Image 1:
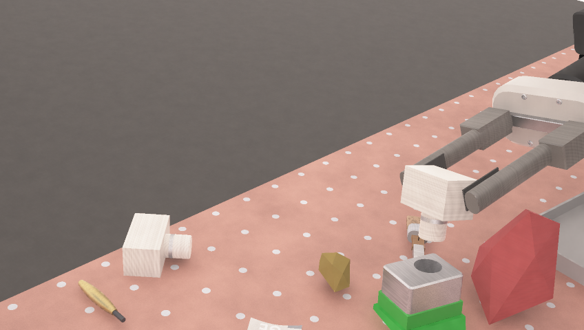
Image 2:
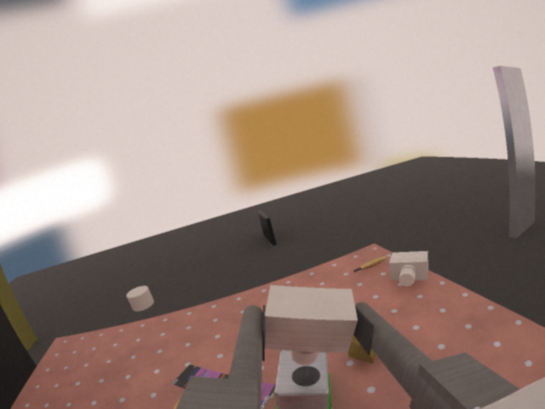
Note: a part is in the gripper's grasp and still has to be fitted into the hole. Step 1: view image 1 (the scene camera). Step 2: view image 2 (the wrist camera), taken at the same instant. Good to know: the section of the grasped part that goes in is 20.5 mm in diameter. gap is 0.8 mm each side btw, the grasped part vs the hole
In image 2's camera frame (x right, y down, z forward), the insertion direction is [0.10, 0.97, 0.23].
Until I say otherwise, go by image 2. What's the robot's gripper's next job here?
Swing the part's tail end 6.7° left and 8.7° away from the camera, pivoting on its leading end. Then push it straight in.
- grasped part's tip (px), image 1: (431, 238)
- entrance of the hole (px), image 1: (428, 265)
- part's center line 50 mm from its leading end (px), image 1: (440, 175)
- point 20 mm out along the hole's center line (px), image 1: (430, 243)
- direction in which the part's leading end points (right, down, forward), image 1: [-0.09, 0.98, 0.19]
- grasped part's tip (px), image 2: (304, 354)
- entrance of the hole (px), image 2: (305, 375)
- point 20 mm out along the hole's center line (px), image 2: (305, 358)
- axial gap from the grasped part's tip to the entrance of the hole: 24.6 mm
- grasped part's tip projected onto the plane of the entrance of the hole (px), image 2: (305, 376)
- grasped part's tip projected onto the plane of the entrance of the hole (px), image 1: (428, 265)

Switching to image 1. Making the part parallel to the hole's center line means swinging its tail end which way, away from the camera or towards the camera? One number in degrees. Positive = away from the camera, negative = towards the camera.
-10.9
